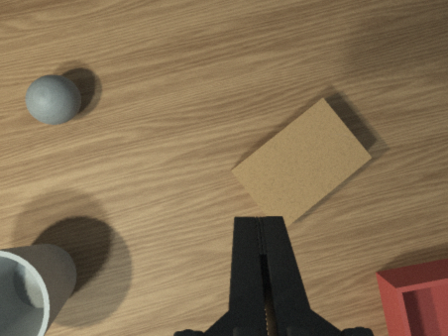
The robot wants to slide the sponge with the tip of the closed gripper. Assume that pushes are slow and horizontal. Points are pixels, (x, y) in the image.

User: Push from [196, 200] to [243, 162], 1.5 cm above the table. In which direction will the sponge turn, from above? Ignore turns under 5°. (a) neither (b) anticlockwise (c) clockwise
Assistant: c
